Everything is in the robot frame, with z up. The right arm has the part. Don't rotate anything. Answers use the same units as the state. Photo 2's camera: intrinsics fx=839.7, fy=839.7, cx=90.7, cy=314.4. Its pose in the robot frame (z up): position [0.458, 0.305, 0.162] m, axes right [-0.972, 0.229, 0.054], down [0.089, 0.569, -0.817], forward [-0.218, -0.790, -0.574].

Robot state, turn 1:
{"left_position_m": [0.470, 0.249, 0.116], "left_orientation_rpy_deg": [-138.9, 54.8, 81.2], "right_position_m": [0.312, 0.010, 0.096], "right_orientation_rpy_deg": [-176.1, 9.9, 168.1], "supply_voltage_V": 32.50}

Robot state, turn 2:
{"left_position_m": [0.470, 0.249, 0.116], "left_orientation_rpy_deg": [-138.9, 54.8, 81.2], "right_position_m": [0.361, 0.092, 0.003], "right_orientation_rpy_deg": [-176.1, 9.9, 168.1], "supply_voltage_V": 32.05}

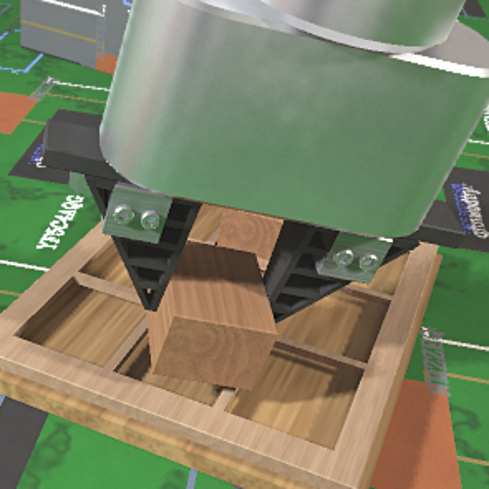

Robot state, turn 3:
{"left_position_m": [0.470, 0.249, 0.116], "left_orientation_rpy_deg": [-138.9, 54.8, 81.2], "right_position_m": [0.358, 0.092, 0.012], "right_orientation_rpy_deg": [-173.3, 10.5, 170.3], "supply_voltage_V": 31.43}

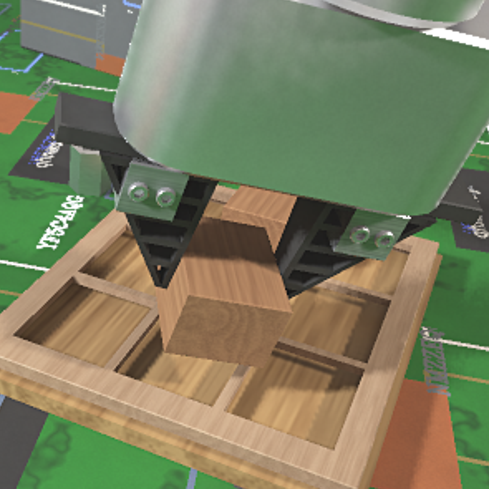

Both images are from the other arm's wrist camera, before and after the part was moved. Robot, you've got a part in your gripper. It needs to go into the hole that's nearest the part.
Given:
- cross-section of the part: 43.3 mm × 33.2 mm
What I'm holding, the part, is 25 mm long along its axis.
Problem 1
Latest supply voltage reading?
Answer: 31.43 V

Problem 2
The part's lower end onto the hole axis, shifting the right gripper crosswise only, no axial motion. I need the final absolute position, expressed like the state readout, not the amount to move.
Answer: [0.362, 0.092, 0.012]
